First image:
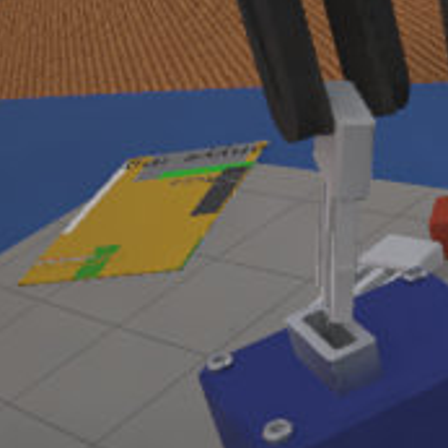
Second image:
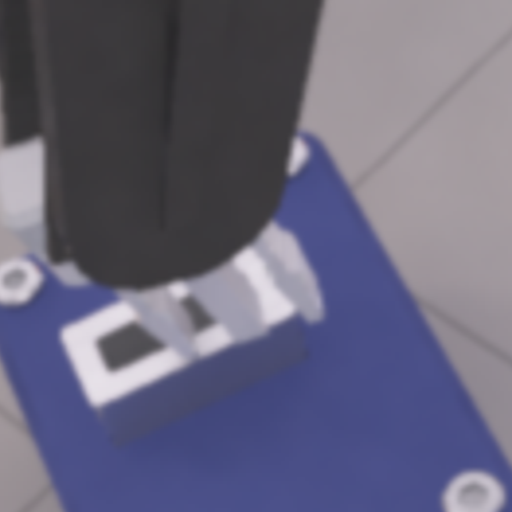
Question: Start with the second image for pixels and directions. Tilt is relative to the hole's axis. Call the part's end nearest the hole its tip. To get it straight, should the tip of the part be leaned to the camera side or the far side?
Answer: Lean it 13° to the camera side.
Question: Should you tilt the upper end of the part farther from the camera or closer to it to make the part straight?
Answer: farther
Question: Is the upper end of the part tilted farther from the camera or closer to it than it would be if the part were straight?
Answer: closer
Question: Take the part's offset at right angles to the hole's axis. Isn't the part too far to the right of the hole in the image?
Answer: Yes
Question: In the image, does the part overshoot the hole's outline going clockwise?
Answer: Yes.
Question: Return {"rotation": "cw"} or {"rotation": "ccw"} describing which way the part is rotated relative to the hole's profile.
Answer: {"rotation": "cw"}
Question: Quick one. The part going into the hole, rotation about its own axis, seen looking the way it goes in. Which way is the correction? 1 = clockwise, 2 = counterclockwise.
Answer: 2
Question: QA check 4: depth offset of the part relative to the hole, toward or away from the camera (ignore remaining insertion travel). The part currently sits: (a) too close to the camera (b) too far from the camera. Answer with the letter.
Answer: a
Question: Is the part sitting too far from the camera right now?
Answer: No
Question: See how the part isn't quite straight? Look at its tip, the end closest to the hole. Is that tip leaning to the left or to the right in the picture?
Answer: Right
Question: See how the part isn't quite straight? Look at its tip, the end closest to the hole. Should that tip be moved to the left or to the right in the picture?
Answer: Left
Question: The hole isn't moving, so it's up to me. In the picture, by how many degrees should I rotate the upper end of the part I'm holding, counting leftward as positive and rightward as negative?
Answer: -9°
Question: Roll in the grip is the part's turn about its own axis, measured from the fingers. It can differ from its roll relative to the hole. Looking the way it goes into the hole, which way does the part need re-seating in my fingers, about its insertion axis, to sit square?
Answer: Counterclockwise
